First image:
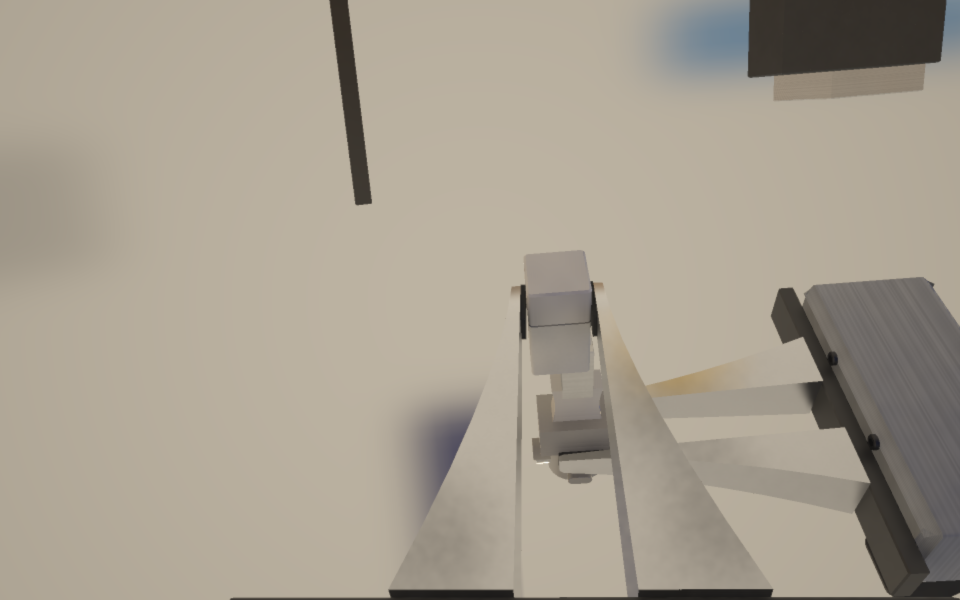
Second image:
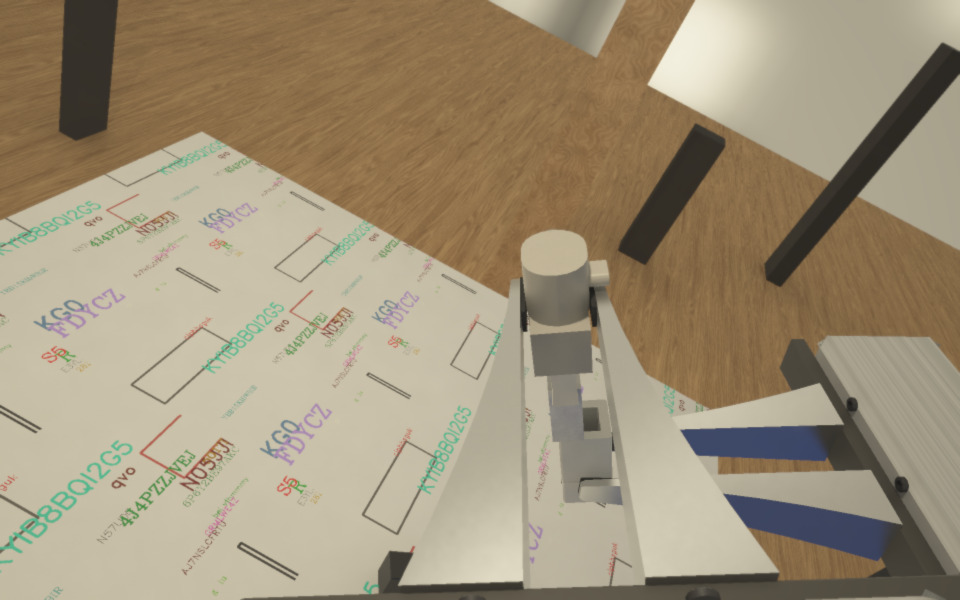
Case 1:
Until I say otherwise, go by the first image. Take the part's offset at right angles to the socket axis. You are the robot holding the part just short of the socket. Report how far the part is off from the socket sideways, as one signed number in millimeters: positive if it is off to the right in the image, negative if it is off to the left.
+5 mm
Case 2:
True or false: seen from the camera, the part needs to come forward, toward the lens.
True
